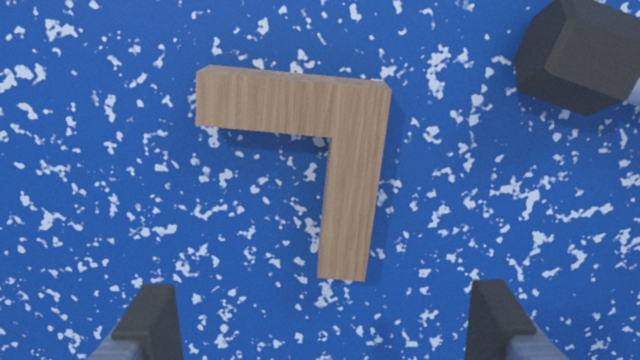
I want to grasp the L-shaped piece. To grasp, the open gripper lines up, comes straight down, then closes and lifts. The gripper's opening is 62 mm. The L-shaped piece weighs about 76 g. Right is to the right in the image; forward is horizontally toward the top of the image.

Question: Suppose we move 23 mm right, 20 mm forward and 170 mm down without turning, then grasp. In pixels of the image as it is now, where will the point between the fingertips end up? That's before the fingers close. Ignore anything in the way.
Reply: (365, 99)

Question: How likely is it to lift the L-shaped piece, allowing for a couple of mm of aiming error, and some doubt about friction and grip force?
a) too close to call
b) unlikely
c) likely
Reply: b

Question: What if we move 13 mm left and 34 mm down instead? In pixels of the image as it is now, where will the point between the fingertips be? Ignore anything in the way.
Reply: (276, 258)

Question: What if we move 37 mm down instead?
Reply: (322, 254)

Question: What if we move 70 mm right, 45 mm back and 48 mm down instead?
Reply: (528, 355)
